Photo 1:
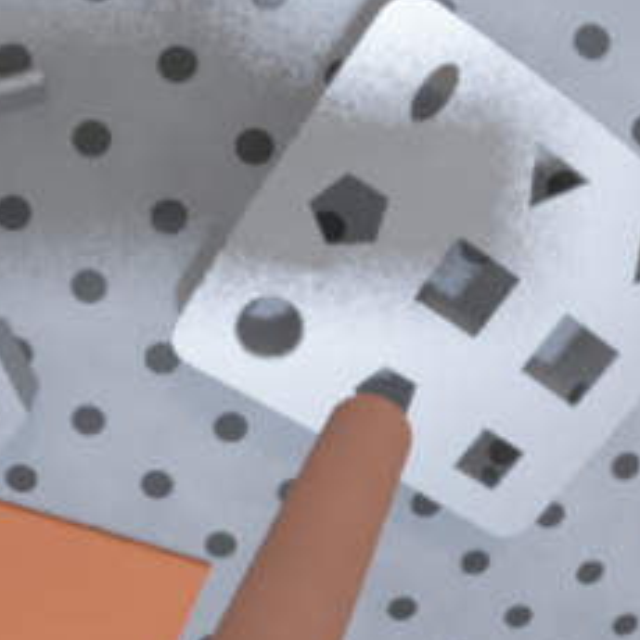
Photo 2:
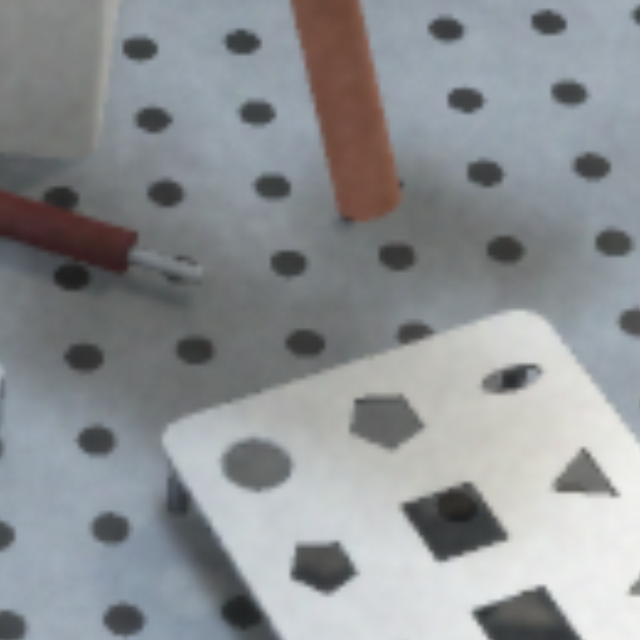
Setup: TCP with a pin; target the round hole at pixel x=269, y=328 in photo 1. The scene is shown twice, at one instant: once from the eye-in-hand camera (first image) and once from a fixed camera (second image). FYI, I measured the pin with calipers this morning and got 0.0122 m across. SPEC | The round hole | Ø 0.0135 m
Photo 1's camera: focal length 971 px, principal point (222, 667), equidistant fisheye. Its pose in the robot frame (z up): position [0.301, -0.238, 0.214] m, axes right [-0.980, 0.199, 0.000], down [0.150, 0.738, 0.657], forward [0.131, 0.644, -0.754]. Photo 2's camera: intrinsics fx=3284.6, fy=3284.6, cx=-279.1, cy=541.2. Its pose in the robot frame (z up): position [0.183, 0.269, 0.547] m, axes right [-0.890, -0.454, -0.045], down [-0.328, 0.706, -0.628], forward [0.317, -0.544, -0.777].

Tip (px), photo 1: (369, 434)
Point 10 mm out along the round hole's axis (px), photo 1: (271, 346)
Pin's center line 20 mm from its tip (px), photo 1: (337, 506)
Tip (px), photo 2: (369, 201)
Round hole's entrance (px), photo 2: (256, 463)
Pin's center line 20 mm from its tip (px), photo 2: (350, 116)
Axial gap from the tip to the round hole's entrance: 72.7 mm
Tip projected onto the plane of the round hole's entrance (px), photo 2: (331, 448)
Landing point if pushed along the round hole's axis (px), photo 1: (322, 272)
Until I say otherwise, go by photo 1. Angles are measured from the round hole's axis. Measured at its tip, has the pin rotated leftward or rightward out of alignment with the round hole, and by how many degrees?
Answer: Rightward, 18.0°
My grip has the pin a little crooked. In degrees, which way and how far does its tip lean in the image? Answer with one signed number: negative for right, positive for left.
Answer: -18.0°
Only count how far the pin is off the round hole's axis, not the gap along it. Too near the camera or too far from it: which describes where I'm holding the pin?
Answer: Too near the camera.
